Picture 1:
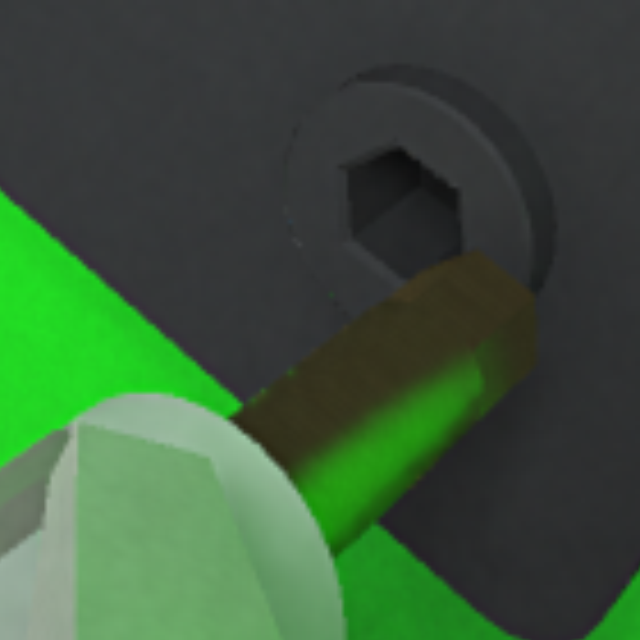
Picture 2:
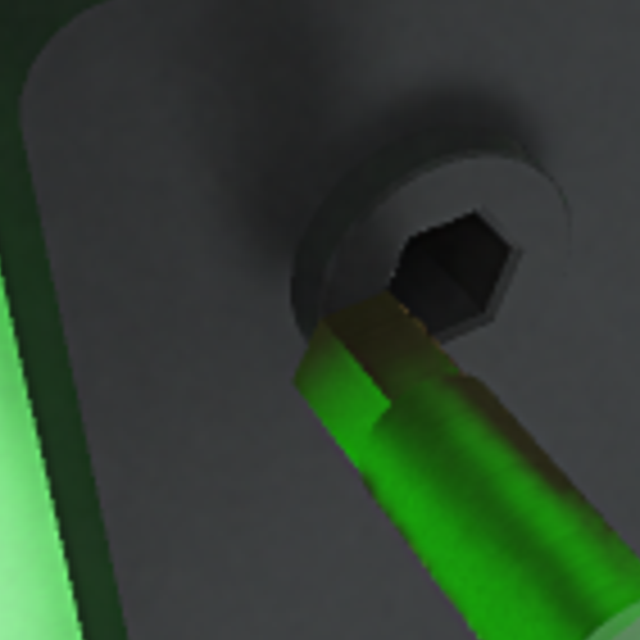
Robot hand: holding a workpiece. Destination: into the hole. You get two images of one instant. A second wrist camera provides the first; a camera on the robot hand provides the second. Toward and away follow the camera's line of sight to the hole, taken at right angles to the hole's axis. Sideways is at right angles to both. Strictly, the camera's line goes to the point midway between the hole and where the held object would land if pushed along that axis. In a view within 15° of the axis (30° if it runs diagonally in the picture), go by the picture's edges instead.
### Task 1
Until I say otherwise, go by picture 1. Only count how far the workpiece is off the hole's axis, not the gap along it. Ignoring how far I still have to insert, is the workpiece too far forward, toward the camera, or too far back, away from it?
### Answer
It's too far forward.
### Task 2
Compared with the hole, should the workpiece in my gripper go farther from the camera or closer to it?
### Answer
It should go farther from the camera.
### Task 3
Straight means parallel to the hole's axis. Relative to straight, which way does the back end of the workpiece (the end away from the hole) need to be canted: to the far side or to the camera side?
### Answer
Far side
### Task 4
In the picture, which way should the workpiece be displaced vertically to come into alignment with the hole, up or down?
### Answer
Up
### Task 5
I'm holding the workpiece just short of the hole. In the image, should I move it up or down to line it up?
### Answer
up
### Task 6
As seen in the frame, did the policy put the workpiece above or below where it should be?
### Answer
Below
